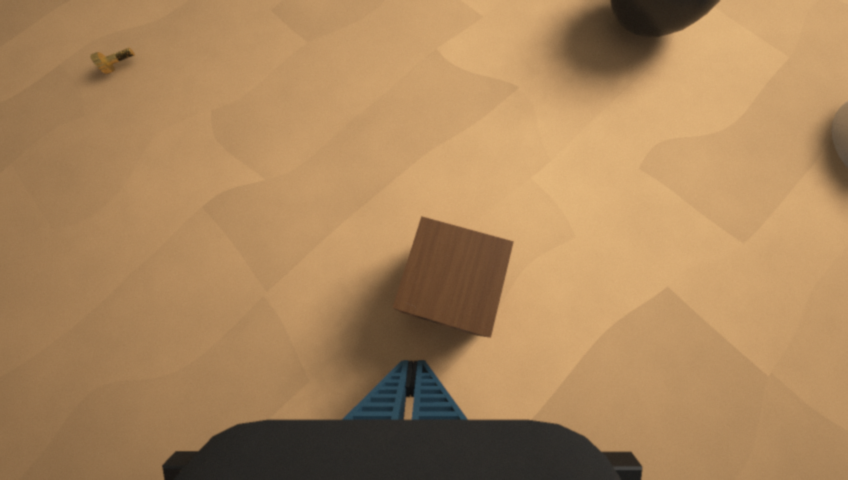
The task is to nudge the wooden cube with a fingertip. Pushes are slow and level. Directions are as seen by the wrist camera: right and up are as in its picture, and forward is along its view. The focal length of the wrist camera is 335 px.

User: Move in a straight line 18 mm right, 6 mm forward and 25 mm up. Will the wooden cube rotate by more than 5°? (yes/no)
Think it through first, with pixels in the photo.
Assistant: The push goes from [413, 365] to [450, 309].
In the photo, it goes mostly up.
The center of mass is at [451, 280].
The push's line passes right of the center of mass.
Pushing up, right of the center of mass, turns it counterclockwise.
Answer: yes

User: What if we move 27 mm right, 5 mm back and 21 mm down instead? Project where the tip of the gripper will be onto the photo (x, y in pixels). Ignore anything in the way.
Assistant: [472, 414]

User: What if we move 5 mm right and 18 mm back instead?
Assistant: [423, 380]
